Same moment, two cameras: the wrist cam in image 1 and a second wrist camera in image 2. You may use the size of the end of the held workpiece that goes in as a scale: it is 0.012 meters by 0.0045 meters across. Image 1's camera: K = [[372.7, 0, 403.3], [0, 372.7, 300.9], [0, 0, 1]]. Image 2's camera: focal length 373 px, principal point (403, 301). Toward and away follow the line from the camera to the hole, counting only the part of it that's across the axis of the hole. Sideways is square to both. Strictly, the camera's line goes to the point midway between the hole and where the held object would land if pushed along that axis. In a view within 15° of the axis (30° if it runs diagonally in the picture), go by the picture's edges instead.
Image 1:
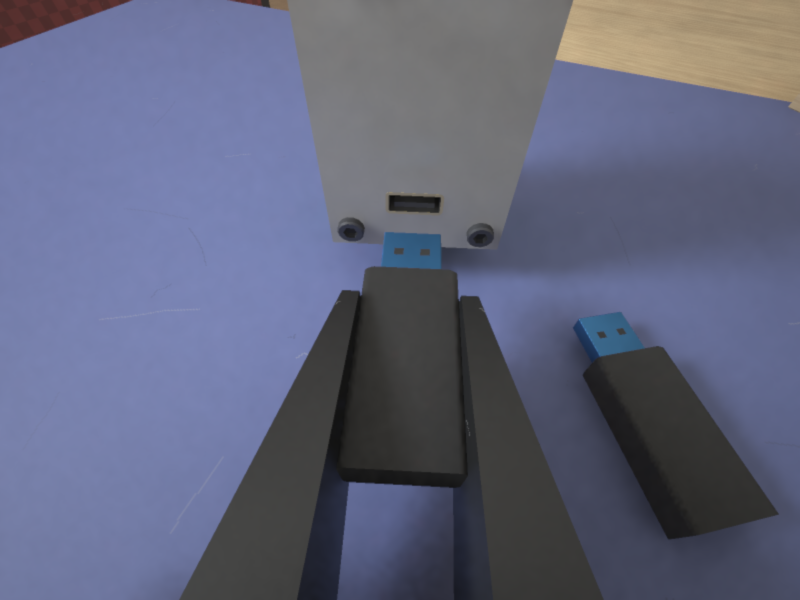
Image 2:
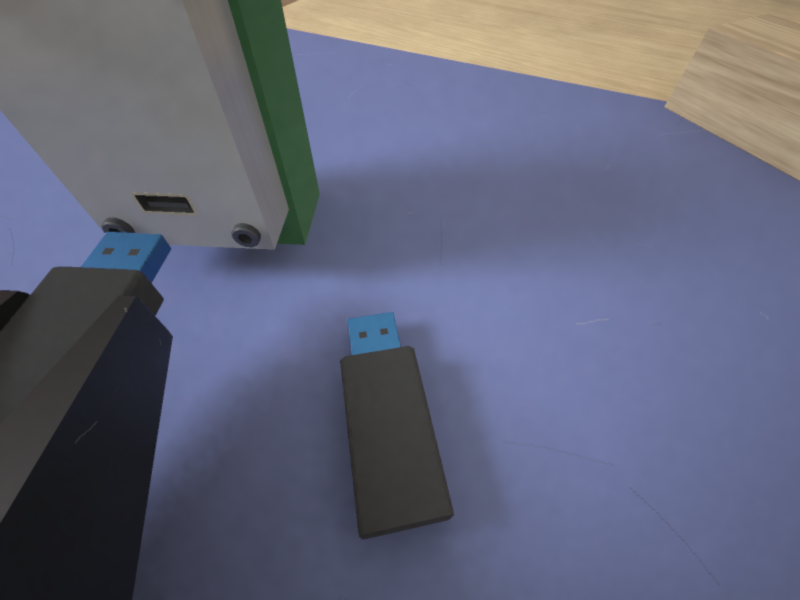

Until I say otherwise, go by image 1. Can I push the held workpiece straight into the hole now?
Yes. It's lined up and straight, so push it straight in.
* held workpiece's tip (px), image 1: (412, 239)
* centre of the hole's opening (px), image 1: (414, 204)
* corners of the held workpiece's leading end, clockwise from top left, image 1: (384, 231), (441, 233), (439, 248), (385, 246)
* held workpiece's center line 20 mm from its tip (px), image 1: (409, 316)
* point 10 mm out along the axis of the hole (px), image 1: (413, 233)
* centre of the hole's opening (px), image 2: (164, 204)
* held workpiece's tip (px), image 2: (140, 239)
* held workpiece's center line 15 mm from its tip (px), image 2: (103, 294)
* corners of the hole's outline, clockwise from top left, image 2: (133, 194), (186, 196), (195, 213), (144, 210)
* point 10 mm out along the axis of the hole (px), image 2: (145, 233)
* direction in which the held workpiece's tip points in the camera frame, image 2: [0.05, -0.80, 0.59]
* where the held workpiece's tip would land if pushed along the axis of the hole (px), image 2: (164, 203)
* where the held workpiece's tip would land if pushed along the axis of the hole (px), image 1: (414, 203)
